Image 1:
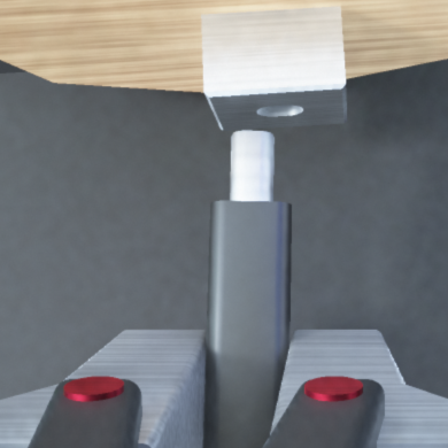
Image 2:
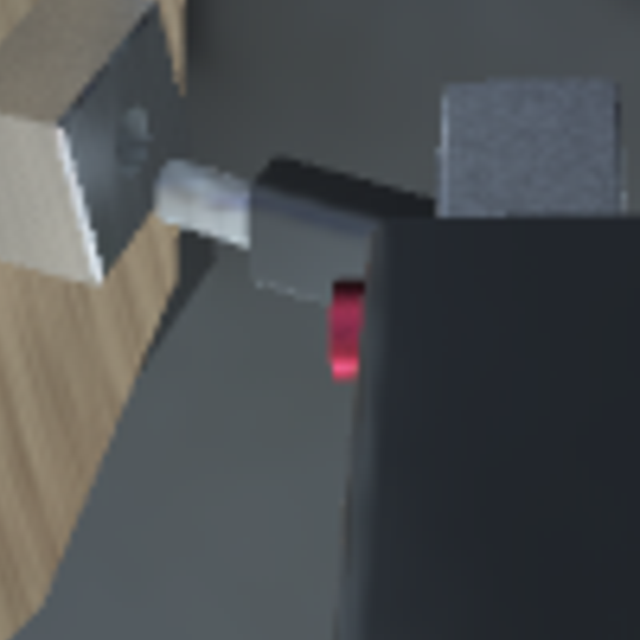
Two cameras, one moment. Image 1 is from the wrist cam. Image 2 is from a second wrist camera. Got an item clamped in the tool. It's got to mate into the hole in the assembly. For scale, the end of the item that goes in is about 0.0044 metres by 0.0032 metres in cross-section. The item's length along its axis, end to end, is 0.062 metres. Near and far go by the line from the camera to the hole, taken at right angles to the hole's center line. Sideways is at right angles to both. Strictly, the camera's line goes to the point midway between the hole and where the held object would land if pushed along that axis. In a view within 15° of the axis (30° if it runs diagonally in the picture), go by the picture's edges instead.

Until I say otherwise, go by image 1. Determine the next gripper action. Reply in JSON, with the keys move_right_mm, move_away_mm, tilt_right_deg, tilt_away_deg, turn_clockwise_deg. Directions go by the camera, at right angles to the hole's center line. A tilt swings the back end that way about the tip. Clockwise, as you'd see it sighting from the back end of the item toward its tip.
{"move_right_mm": 2.9, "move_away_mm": 0.6, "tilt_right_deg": 4, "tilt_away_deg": 0, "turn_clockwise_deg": -5}
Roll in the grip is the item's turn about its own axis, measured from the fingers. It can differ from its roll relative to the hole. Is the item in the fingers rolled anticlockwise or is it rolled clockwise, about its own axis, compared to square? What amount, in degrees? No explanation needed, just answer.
clockwise, 5°
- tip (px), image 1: [253, 134]
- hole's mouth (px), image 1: [280, 110]
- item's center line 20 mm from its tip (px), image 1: [248, 326]
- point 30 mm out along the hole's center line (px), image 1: [295, 398]
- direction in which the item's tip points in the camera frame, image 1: [0.00, -0.98, 0.21]
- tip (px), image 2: [167, 189]
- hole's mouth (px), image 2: [132, 141]
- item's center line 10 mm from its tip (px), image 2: [298, 228]
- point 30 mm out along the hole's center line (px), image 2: [542, 235]
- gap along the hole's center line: 3 mm
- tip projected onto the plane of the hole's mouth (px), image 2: [134, 181]
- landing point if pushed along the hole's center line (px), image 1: [251, 110]
